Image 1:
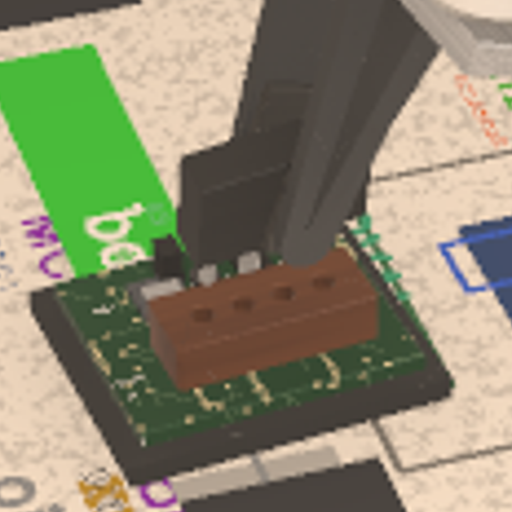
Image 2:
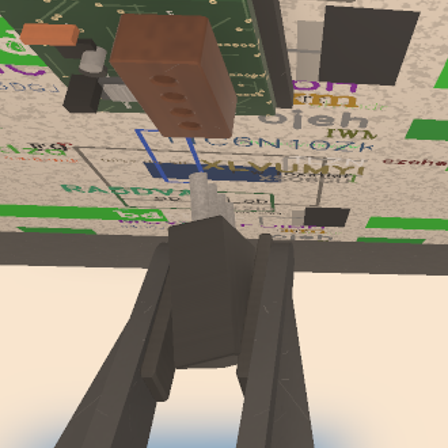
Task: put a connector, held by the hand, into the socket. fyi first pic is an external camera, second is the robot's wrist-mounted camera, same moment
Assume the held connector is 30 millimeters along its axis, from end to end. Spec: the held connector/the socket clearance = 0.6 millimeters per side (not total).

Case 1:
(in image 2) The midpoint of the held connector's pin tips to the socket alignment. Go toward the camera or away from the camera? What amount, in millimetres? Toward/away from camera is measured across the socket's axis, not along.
0.3 mm toward
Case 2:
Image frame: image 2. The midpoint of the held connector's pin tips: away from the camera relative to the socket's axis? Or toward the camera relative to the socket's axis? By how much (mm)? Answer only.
0.3 mm away
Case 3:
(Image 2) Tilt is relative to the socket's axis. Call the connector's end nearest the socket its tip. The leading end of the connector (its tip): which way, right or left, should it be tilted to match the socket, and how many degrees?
Right, 13°
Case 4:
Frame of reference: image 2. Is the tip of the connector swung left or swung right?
It's swung left.
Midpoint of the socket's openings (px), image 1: (262,297)
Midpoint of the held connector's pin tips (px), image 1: (267,257)
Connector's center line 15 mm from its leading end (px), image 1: (272,202)
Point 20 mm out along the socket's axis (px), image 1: (261,210)
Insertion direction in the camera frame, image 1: [0.01, 0.66, 0.75]
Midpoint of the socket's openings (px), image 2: (178,105)
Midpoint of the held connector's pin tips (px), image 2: (213,190)
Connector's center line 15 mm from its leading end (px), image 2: (219,271)
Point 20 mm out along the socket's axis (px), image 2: (159,204)
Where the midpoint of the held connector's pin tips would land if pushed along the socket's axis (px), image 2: (224,111)
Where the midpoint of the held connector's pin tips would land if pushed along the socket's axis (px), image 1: (268,329)
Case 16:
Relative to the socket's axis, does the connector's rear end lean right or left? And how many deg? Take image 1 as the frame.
4 degrees right
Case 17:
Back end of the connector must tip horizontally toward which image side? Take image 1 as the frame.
Left
